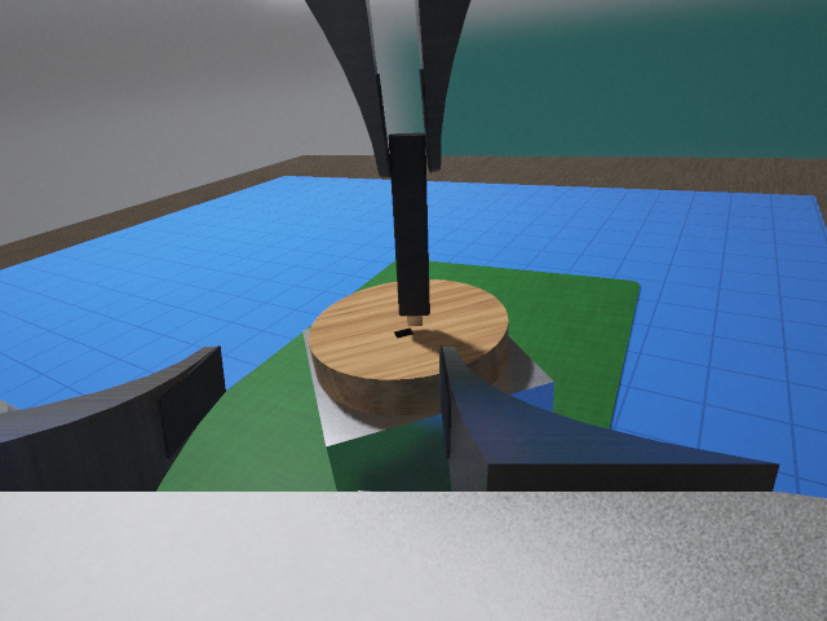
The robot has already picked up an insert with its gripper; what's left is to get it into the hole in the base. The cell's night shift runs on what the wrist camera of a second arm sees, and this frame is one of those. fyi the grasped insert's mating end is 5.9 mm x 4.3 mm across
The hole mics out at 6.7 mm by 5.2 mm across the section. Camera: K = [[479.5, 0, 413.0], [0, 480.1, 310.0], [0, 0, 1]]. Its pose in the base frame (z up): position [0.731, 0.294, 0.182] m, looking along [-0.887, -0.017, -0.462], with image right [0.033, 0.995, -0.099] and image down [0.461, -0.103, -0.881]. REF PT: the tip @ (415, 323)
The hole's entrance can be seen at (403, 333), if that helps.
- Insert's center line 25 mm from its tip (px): (412, 264)
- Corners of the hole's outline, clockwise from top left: (394, 331), (410, 328), (413, 334), (397, 337)
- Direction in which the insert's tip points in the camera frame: [0.04, 0.89, 0.45]
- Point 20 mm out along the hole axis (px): (398, 287)
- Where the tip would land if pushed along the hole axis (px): (415, 330)
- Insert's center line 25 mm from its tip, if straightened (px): (408, 265)
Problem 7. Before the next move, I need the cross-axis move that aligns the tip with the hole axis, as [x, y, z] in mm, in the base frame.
[1.2, -4.9, 0.0]
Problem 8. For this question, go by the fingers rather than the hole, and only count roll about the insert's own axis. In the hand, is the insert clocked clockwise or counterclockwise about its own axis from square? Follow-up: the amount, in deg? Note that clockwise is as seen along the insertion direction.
Hard to tell from this view: somewhere between 17 deg clockwise and 24 deg counterclockwise. A closer look or another angle would help.
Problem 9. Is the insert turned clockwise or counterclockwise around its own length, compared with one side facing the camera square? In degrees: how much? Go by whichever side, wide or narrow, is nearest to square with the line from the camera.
Unclear from this view: somewhere between 32 deg clockwise and 9 deg counterclockwise. I'd look again from closer, or from another side.
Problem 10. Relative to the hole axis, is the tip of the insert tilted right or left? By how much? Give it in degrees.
Left, 4 deg
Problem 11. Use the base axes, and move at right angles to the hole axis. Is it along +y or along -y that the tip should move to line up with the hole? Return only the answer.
-y
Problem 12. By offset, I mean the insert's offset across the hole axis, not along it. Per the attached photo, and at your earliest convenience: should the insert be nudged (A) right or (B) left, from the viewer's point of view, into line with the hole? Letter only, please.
B
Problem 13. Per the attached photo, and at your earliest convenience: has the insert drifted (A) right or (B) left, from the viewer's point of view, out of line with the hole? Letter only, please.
A
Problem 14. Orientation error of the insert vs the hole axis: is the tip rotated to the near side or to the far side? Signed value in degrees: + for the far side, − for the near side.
-1
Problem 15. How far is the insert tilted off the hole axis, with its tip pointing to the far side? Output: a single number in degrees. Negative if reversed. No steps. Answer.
-1
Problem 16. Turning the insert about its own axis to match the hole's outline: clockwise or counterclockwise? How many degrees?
Unclear from this view: probably between 0 deg and 41 deg counterclockwise. A closer look or another angle would help.
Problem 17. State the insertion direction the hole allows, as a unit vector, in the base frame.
[0.00, 0.00, -1.00]
